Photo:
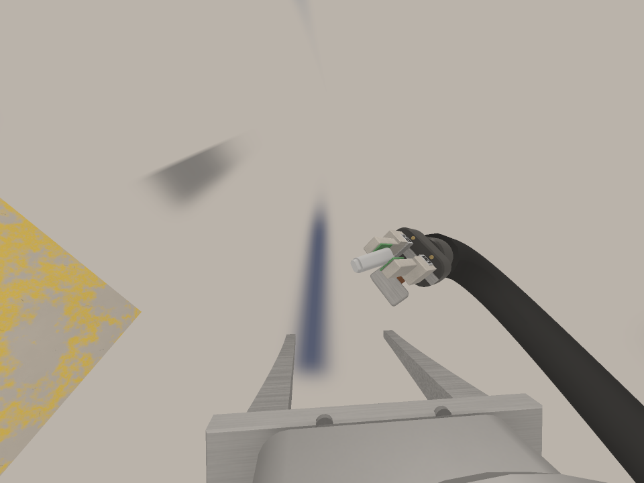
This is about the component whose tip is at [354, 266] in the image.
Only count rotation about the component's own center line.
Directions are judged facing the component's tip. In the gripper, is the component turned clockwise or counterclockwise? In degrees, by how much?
19 degrees clockwise
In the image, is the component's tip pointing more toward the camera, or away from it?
toward
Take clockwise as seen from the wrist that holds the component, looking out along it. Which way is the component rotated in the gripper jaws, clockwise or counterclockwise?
counterclockwise
